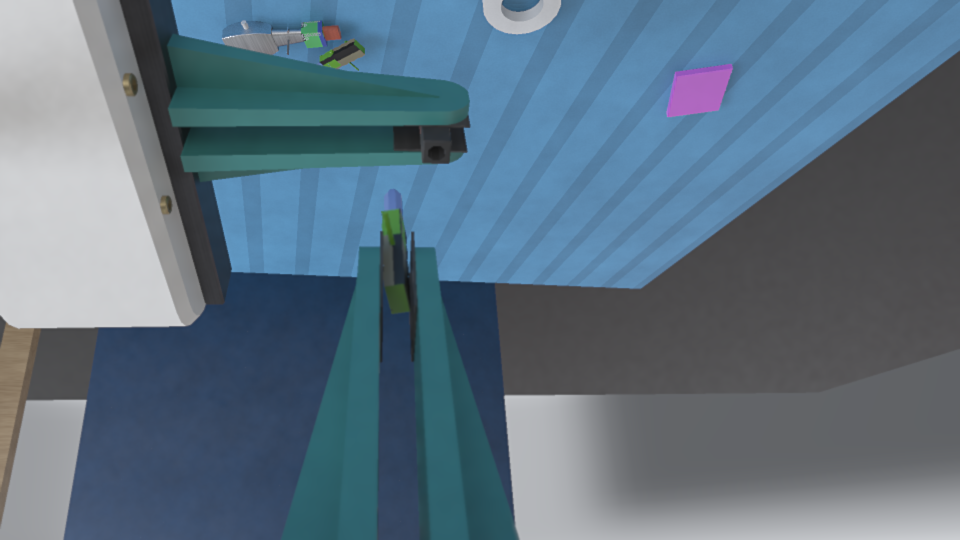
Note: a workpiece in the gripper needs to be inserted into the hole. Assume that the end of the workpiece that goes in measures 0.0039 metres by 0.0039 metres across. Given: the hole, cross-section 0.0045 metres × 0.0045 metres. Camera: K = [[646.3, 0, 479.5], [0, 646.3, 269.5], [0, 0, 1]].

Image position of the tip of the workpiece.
[392, 192]
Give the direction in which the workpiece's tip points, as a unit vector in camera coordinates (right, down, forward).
[-0.12, -0.71, 0.70]
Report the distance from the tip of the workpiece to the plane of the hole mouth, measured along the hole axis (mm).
20.3
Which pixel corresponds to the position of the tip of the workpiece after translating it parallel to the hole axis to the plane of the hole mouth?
[392, 141]
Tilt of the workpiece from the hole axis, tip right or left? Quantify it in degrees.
1.3 degrees left
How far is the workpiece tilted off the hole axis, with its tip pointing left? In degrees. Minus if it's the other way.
1.3
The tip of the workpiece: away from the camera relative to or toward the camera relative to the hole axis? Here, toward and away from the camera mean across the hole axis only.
toward
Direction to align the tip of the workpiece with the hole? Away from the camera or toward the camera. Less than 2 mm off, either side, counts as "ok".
away
